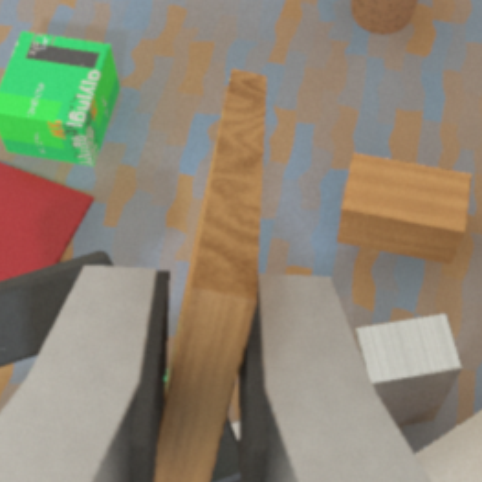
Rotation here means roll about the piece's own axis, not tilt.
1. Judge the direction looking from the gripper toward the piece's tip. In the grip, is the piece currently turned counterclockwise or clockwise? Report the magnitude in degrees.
Clockwise, 9.2°
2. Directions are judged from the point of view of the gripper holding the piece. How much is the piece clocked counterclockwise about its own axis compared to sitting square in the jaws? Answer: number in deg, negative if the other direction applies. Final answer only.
-9.2
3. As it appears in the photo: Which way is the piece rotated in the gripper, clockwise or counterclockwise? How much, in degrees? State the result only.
Clockwise, 9.2°
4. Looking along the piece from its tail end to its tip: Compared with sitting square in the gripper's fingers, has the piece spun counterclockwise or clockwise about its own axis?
Clockwise
